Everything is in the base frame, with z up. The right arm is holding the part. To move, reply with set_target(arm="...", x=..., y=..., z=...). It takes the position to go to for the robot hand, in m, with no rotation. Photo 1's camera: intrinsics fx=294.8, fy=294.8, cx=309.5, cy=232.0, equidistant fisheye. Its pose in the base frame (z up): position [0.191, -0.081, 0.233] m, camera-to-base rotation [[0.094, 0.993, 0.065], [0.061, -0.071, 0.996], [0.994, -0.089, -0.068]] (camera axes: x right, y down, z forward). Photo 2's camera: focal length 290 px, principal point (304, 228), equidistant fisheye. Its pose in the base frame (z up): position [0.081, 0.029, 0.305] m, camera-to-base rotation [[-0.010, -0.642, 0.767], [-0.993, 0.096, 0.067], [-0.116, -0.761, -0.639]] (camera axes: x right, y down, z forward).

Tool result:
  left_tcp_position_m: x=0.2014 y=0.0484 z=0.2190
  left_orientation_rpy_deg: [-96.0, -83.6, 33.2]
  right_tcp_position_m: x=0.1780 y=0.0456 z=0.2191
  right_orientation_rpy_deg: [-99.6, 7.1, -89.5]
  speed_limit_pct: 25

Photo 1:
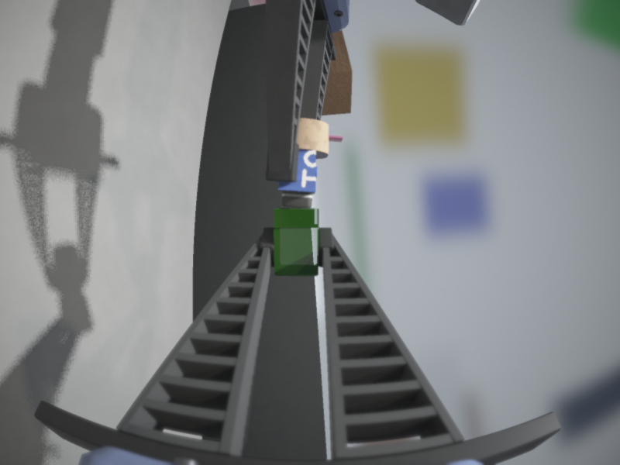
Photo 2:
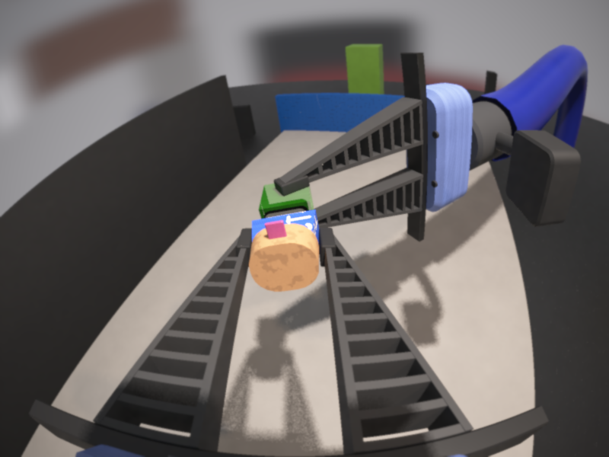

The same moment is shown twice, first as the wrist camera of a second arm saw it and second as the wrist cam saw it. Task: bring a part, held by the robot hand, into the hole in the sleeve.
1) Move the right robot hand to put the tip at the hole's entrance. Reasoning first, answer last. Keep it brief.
Now at x=0.1780 y=0.0456 z=0.2191
Move by x=0.0006 y=-0.0004 z=0.0000
x: 0.1780 + 0.0006 = 0.1786
y: 0.0456 - 0.0004 = 0.0452
z: 0.2191 + 0.0000 = 0.2191
Final answer: set_target(arm="right", x=0.1786, y=0.0452, z=0.2191)
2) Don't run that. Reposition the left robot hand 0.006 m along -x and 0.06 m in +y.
set_target(arm="left", x=0.1954, y=0.1084, z=0.2190)
